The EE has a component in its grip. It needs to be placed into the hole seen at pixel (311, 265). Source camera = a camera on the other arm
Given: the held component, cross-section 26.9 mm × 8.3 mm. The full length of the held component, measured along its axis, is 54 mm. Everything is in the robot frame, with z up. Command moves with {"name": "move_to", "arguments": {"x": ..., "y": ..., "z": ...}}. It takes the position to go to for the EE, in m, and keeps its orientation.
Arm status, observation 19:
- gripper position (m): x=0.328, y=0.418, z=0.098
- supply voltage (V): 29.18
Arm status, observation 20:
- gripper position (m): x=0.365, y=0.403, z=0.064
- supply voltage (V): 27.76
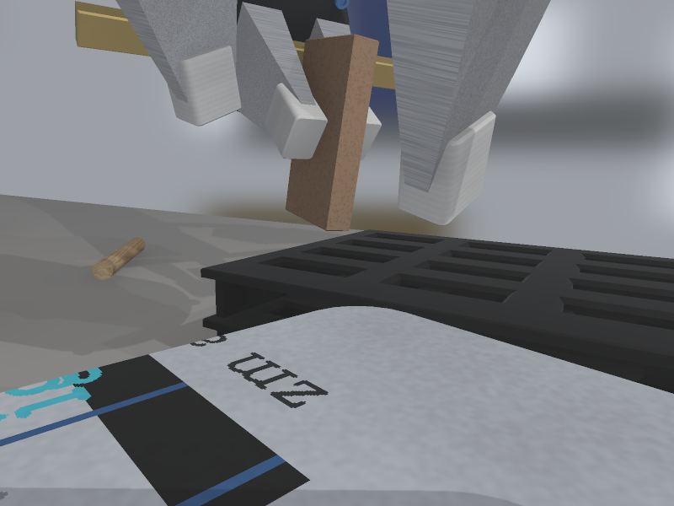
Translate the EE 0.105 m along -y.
{"name": "move_to", "arguments": {"x": 0.365, "y": 0.298, "z": 0.064}}
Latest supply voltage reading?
27.76 V
